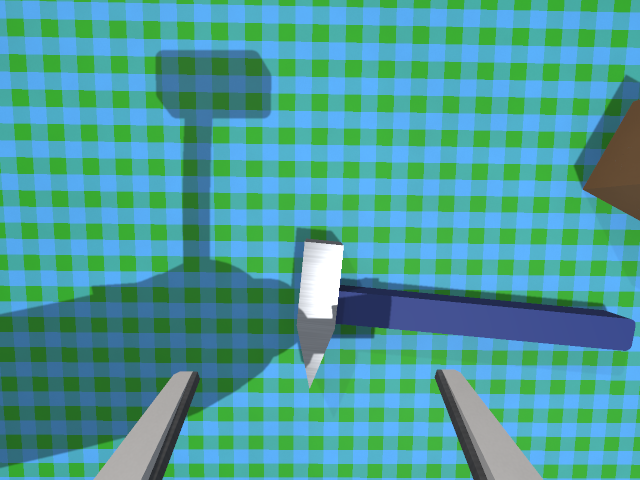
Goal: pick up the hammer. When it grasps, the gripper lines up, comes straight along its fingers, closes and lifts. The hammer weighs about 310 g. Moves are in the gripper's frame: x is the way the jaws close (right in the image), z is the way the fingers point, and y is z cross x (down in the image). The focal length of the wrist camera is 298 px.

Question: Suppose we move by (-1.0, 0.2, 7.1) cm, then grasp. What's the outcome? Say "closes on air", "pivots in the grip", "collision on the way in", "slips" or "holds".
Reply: holds

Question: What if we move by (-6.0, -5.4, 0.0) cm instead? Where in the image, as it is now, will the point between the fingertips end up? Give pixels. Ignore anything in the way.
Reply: (130, 268)

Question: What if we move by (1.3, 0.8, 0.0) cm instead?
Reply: (349, 385)

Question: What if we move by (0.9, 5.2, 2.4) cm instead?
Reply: (333, 394)

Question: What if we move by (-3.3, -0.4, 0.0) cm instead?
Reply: (235, 367)

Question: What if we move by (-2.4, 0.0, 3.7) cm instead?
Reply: (272, 311)

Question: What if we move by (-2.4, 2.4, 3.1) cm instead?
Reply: (274, 351)

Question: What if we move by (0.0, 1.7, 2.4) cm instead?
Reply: (317, 353)
